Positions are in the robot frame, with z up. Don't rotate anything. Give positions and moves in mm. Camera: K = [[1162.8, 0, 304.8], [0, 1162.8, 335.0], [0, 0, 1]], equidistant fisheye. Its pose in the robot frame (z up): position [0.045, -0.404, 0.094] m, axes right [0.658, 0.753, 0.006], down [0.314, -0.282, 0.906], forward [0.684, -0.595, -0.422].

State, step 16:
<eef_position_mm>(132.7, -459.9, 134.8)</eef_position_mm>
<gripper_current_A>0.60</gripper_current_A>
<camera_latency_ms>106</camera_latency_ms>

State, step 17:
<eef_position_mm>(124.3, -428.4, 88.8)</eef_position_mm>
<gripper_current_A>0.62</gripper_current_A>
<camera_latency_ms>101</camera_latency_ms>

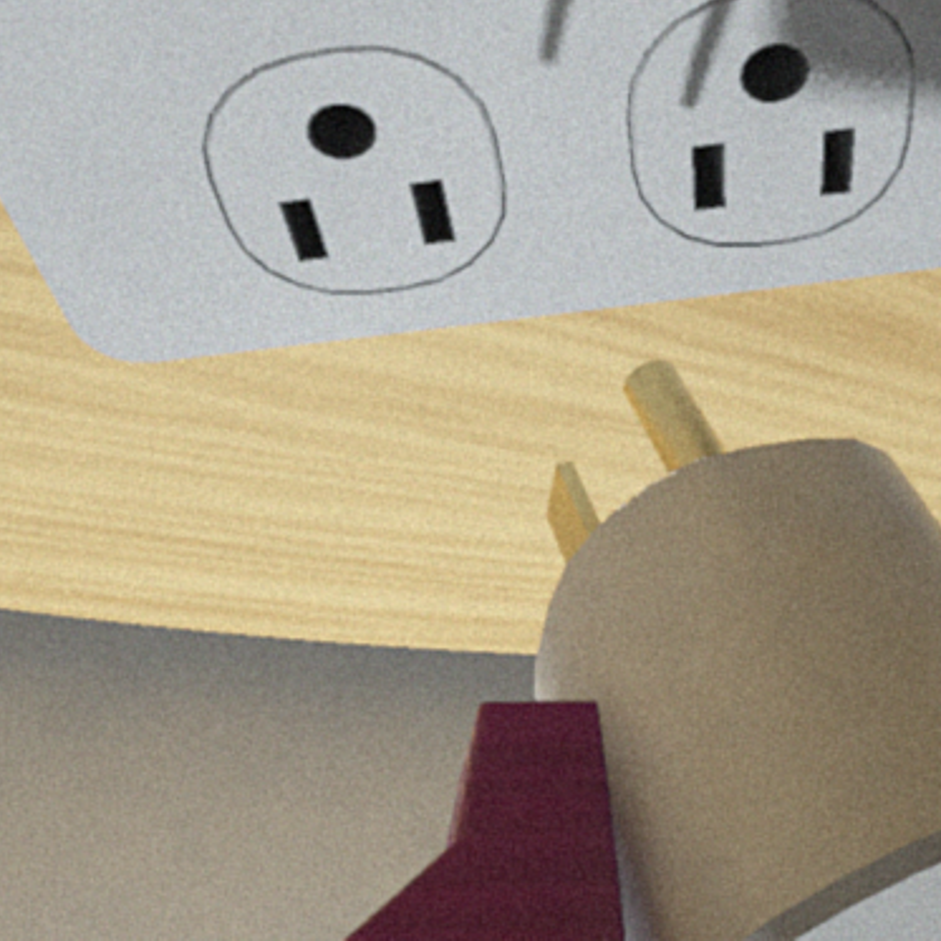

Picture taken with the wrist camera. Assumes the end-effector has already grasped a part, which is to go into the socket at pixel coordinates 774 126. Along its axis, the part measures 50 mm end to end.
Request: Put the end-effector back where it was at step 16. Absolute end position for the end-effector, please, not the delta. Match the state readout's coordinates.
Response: (132.7, -459.9, 134.8)
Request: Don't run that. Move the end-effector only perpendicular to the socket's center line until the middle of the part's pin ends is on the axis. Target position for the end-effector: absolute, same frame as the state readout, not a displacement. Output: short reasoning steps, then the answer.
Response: Now at (124.3, -428.4, 88.8)
Move by (-3.5, 20.1, -4.0)
x: 124.3 - 3.5 = 120.8
y: -428.4 + 20.1 = -408.3
z: 88.8 - 4.0 = 84.8
Final answer: (120.8, -408.3, 84.8)
